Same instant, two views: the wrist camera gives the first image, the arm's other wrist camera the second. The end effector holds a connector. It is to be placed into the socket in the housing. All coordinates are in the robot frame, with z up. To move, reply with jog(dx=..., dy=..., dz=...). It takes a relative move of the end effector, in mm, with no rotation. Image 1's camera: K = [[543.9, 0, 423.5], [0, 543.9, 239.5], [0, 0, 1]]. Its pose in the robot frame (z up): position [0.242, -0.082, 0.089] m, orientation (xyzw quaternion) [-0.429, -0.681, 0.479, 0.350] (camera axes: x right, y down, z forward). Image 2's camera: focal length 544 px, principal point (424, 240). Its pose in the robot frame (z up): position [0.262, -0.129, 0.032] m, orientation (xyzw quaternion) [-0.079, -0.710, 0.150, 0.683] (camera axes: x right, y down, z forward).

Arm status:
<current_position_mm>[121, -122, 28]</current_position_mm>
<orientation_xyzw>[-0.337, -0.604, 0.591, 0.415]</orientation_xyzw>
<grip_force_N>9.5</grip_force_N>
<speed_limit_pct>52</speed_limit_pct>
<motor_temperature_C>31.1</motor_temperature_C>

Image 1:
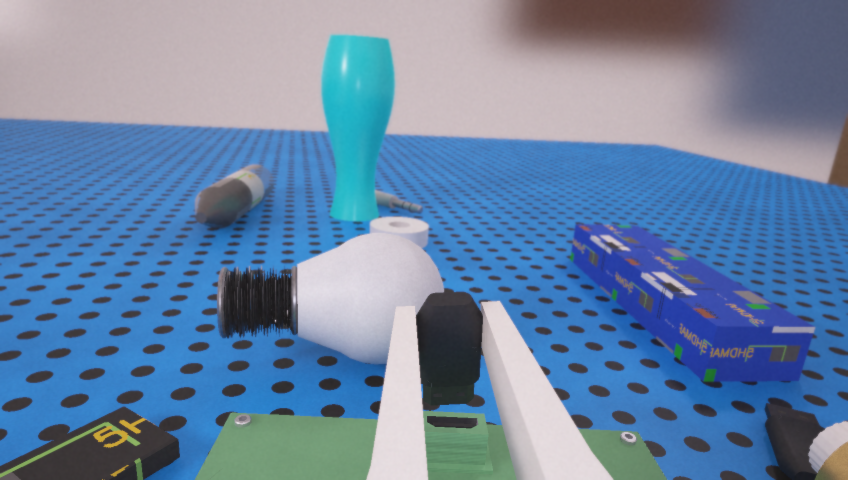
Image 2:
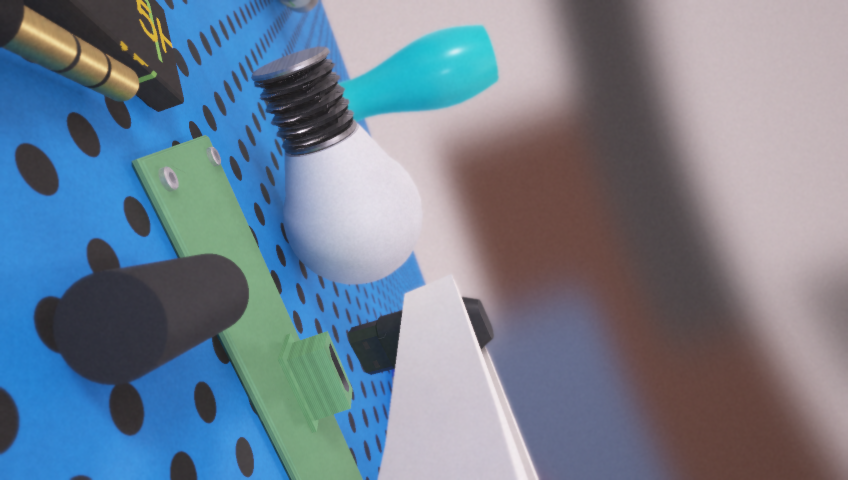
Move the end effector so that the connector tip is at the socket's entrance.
jog(dx=1, dy=2, dz=-6)
